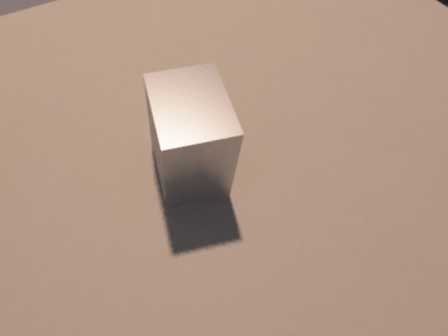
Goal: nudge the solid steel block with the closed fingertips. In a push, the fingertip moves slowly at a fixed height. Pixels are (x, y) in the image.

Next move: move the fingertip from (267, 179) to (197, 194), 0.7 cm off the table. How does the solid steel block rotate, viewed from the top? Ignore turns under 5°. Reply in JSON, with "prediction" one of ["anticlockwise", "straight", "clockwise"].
{"prediction": "clockwise"}

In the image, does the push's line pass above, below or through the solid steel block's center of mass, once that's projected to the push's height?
Below it

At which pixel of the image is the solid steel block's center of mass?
(189, 138)

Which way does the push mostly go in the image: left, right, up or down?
left
